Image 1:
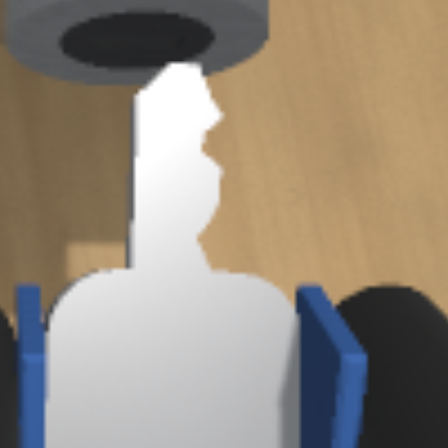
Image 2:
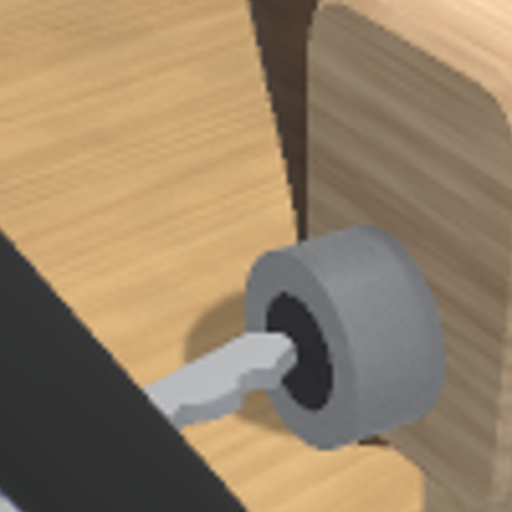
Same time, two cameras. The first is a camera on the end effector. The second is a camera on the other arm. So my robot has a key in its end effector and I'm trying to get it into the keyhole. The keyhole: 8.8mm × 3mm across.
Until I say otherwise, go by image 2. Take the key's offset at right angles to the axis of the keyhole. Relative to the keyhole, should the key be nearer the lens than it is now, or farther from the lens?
Farther
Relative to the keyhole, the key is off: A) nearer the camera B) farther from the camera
A
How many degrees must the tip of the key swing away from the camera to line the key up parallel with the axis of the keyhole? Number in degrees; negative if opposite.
7
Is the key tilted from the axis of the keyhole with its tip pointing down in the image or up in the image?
up
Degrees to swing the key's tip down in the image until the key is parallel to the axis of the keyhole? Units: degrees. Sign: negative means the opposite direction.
10
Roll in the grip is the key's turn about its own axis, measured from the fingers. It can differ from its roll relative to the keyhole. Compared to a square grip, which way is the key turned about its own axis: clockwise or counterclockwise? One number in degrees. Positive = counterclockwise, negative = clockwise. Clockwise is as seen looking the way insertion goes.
-6
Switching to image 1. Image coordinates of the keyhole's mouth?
[136, 41]
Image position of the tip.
[181, 66]
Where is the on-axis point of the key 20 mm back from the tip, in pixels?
[173, 285]
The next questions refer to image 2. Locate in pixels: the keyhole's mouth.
[299, 352]
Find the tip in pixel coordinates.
[289, 347]
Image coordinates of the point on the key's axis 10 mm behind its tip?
[217, 386]
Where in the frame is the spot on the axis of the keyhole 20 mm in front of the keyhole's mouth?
[153, 400]
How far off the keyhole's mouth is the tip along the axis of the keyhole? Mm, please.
3.5 mm
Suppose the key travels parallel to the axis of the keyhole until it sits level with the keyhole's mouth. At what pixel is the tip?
[314, 339]
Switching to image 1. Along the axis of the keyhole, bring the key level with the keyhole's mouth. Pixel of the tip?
[180, 29]
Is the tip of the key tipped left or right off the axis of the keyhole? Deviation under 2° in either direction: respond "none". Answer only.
right
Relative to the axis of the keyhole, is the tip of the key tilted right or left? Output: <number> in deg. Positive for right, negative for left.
3
